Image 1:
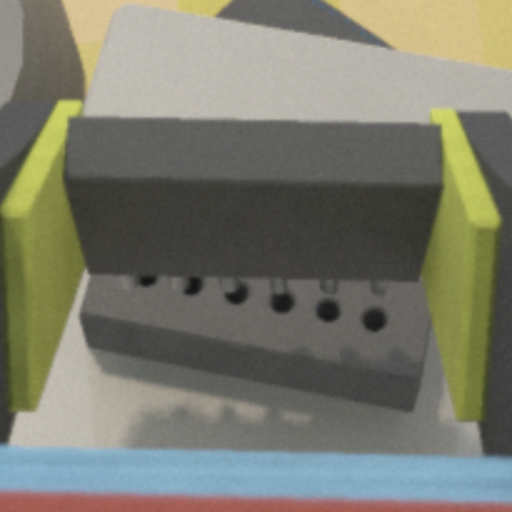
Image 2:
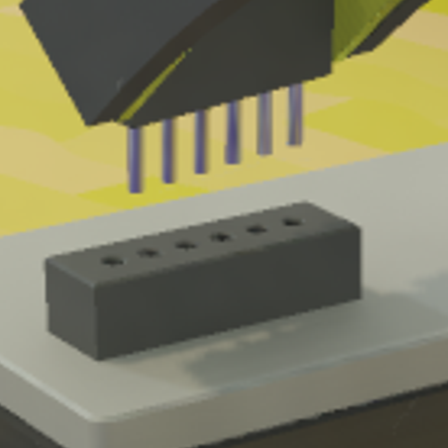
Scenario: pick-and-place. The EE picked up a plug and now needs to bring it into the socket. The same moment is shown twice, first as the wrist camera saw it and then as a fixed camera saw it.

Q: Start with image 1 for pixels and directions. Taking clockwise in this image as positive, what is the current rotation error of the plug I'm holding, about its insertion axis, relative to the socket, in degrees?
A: -11°
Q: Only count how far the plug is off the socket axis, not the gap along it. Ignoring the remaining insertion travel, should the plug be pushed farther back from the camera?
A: Yes.
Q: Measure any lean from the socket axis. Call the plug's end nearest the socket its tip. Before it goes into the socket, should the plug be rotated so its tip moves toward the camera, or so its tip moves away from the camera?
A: It should be rotated so its tip moves toward the camera.
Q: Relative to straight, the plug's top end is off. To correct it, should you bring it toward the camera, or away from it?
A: away
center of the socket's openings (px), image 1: (259, 297)
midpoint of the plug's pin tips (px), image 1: (254, 284)
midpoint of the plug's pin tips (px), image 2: (217, 166)
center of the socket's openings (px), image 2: (204, 240)
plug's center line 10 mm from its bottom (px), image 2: (217, 85)
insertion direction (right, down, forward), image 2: [0.02, 0.89, 0.46]
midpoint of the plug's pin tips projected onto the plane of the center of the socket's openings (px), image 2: (218, 247)
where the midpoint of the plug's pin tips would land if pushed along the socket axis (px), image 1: (254, 322)
